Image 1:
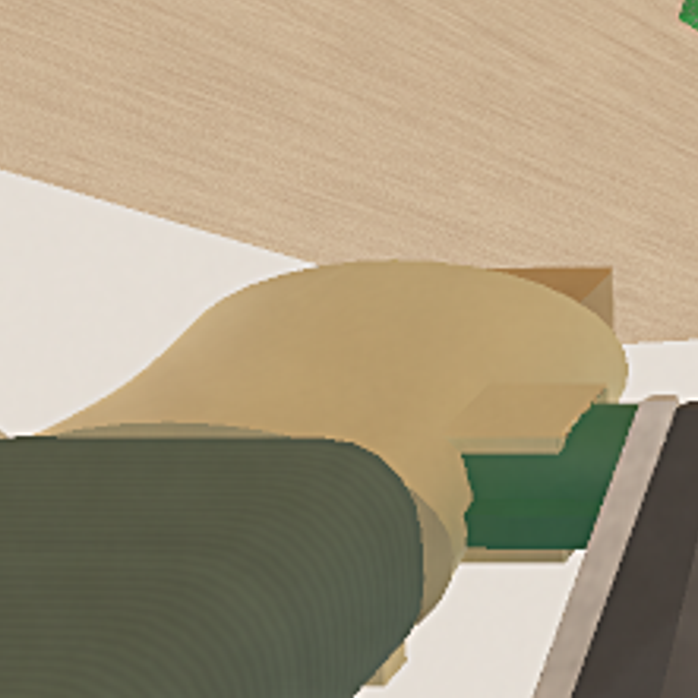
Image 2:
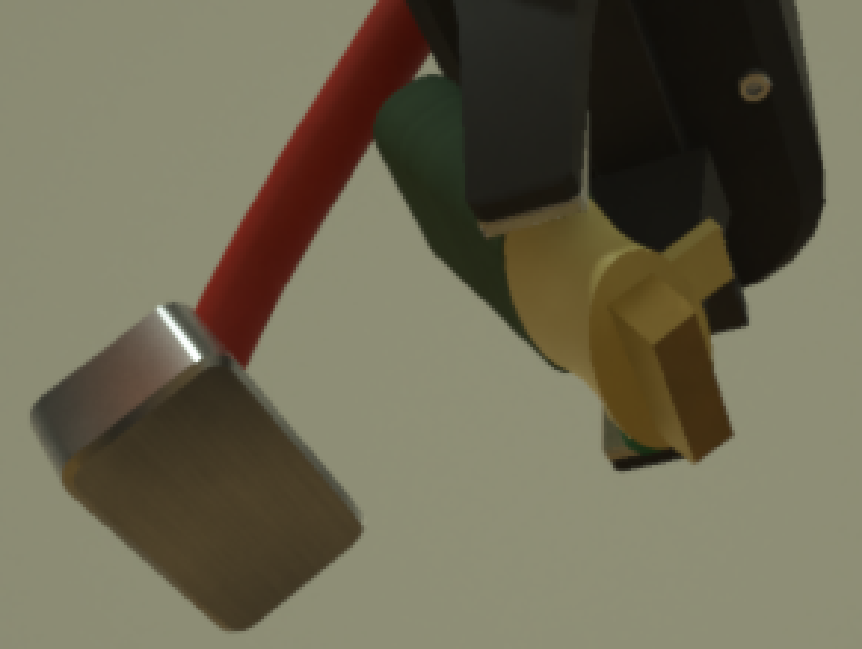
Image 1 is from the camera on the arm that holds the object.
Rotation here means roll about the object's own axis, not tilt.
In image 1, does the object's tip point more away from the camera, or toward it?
away
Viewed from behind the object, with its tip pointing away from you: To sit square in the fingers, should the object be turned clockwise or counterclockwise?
clockwise
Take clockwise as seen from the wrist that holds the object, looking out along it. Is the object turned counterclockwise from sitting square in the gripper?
yes
